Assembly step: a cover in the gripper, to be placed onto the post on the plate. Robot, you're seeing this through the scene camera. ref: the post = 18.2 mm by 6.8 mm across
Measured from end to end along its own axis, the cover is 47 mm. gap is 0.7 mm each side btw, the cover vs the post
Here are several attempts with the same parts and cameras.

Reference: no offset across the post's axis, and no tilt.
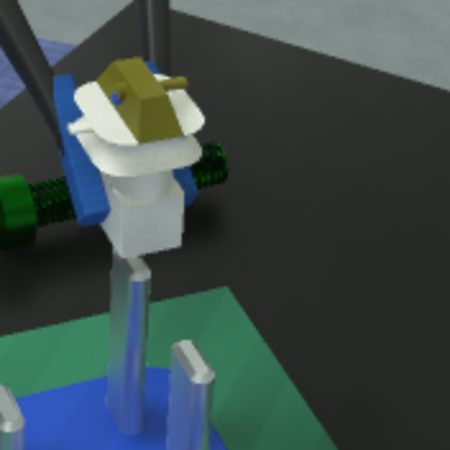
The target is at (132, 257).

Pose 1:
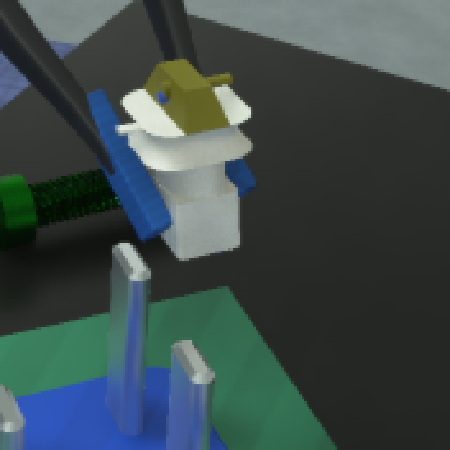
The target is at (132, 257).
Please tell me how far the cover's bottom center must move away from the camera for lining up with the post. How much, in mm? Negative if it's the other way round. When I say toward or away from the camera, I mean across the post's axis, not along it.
4.3
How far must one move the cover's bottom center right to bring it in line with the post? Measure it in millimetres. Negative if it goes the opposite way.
-16.3
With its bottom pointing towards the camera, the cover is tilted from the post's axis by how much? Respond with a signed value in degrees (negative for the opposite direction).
7.0

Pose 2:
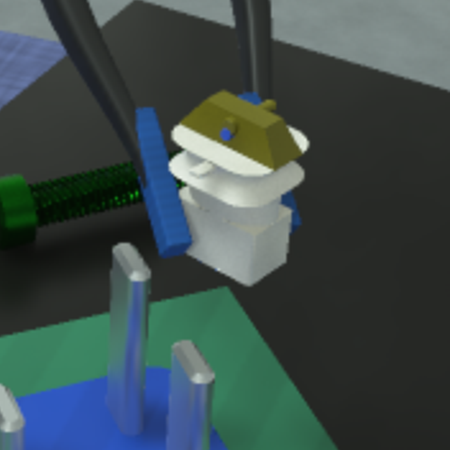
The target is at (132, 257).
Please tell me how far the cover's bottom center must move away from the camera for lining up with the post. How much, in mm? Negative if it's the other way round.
-1.1
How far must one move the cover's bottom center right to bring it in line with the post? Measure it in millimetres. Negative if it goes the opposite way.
-26.9
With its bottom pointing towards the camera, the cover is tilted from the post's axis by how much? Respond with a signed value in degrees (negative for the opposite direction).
1.5

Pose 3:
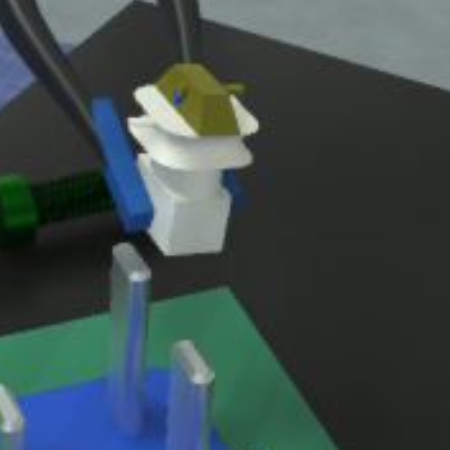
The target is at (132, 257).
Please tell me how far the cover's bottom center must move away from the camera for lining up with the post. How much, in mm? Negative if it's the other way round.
-9.8
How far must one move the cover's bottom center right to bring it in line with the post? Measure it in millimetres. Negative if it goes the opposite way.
-11.6
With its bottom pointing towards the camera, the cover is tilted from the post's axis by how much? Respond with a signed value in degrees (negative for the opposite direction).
7.6

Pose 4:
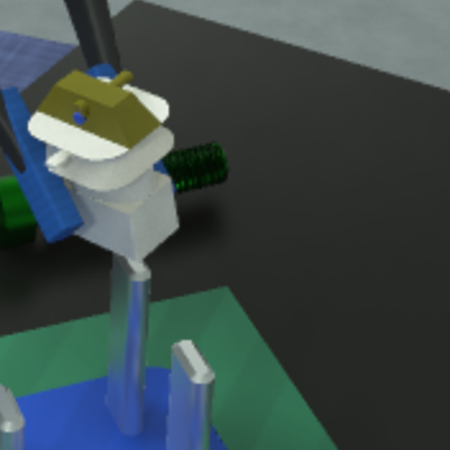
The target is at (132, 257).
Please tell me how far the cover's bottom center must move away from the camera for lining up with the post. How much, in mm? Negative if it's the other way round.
3.5
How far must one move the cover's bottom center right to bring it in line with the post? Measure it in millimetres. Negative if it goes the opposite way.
3.6
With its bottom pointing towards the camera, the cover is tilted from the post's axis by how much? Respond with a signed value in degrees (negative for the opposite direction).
-4.1

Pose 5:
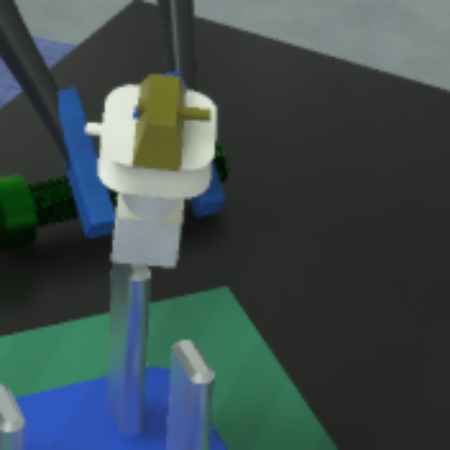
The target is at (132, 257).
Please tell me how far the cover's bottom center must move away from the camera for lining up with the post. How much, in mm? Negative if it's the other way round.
-0.8
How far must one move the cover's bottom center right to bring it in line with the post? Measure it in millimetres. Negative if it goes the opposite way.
-3.7
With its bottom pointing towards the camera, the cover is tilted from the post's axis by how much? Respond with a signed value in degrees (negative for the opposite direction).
-8.8

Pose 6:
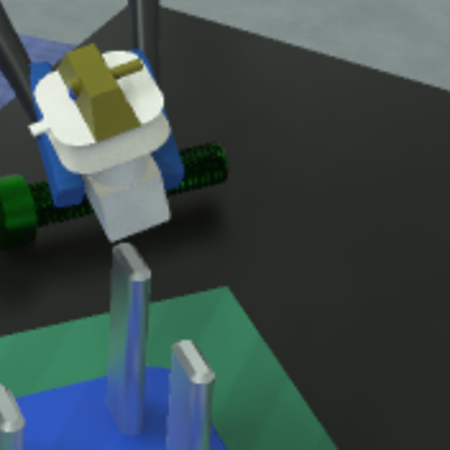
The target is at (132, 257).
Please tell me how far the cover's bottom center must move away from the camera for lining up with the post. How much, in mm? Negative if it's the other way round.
-1.9
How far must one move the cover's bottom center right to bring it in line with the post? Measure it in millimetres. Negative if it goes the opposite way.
2.9
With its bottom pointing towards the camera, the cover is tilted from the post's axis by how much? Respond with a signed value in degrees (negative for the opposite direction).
-9.8
